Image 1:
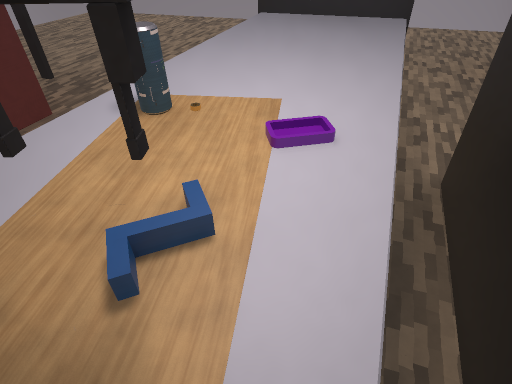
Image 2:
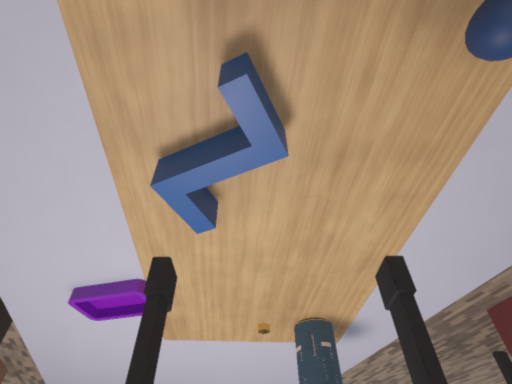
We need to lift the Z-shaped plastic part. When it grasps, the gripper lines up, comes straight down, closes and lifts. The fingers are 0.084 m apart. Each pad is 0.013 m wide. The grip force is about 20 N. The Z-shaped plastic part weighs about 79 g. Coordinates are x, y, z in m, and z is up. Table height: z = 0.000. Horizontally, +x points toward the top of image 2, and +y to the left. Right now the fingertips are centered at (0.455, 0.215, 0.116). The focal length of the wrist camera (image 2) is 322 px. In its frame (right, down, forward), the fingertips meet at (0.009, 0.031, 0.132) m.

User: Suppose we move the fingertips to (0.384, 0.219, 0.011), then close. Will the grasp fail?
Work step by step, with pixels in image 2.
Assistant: Open fingertips: (207, 201) and (313, 200)
Their height above the table: 0.011 m
Way in: a finger hits the Z-shaped plastic part at (195, 211).
Answer: Yes.

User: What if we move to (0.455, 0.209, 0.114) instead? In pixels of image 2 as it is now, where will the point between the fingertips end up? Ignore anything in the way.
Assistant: (292, 262)

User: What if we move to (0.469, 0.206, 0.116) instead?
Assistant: (302, 246)
